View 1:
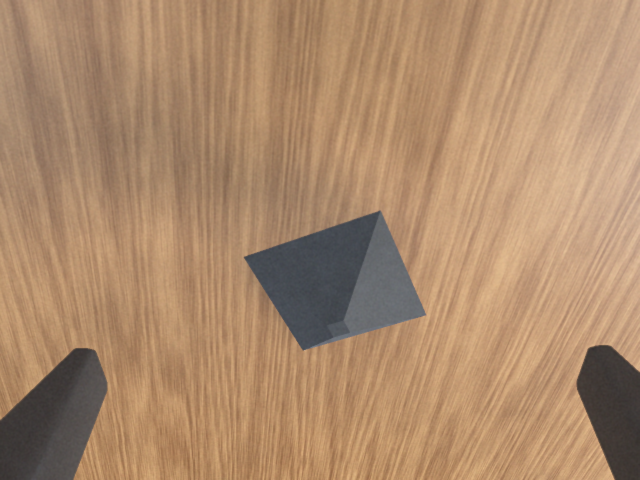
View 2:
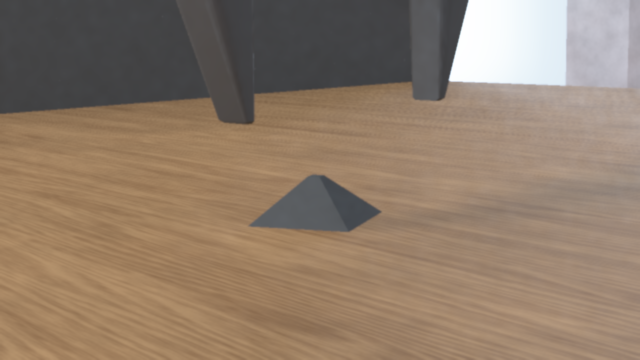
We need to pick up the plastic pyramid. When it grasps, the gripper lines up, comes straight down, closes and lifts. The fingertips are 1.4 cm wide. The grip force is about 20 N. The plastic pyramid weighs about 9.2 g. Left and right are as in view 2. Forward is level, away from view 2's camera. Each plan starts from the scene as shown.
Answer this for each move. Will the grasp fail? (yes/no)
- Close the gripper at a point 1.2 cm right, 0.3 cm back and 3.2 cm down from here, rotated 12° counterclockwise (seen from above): yes
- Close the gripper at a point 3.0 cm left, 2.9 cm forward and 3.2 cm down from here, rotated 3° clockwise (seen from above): yes
